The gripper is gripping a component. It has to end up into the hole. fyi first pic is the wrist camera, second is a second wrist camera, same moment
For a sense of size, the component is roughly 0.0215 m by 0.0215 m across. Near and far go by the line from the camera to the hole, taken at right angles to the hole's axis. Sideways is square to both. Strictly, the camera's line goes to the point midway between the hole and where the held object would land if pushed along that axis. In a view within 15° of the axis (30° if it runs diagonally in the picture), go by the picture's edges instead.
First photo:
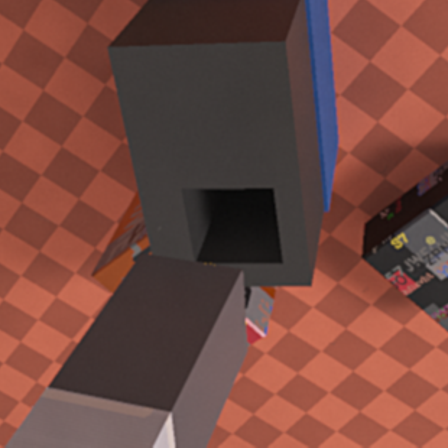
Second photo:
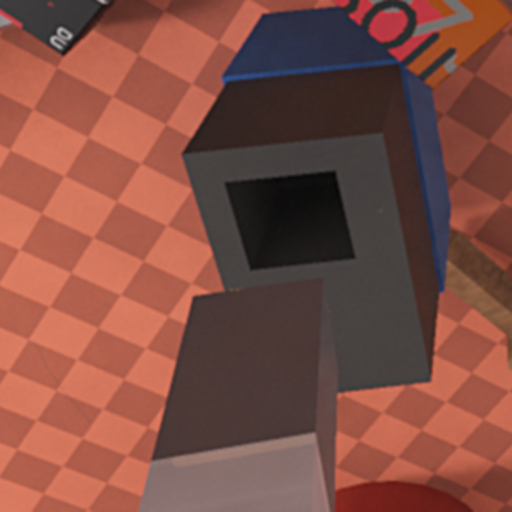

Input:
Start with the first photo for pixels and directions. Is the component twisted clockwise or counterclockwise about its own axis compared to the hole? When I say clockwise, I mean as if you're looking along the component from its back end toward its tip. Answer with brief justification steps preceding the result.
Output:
Across its tip, its midline runs from (146, 294) to (245, 311)
Matched to the hole, that would run from (147, 297) to (245, 308)
So it's rolled about 4° clockwise
Answer: Clockwise

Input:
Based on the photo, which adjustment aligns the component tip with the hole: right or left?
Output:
Right

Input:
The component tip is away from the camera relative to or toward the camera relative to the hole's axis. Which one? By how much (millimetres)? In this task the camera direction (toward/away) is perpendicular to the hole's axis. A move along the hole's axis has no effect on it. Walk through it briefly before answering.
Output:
The first photo: tip at (195, 302), hole at (233, 226)
The second photo: tip at (268, 333), hole at (291, 221)
Let g be the gap along the axis, d the offset away from the first photo's camera, and s the offset to the right in the first photo
s ≈ -2.5 mm
In the first photo it looks 16.5 mm out along the axis: 0.63 g + 0.77 d + 0.01 s = 16.5
In the second photo it looks 19.6 mm out along the axis: 0.6 g - 0.79 d + 0.07 s = 19.6
Solving: g = 29.5 mm, d = -2.7 mm
Answer: Toward, 2.7 mm

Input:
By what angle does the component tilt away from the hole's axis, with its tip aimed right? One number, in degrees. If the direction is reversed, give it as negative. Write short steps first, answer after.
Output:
Tip at (195, 302)
30 mm back along its center line: (127, 425)
If it were straight, that would be at (151, 429)
The difference has a component of 23.9 px left
At about 5.94 px/mm, that's 23.9 / 5.94 = 4.0 mm
Its back end leans asin(4.0 / 30) = 8° that way, so its tip points right
Answer: 8

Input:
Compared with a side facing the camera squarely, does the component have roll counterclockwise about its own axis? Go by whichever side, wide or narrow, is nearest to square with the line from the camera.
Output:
Yes
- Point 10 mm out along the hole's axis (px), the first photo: (224, 254)
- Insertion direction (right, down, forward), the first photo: [0.09, -0.42, 0.90]
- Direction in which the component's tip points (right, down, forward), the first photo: [0.22, -0.41, 0.89]
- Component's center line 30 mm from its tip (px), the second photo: (250, 475)
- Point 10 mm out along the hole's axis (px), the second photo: (281, 251)
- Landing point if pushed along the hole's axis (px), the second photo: (301, 234)
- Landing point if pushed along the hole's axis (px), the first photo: (225, 215)

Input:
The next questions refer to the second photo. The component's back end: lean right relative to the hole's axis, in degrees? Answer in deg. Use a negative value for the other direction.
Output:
8

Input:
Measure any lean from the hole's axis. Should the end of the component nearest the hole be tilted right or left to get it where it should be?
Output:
right
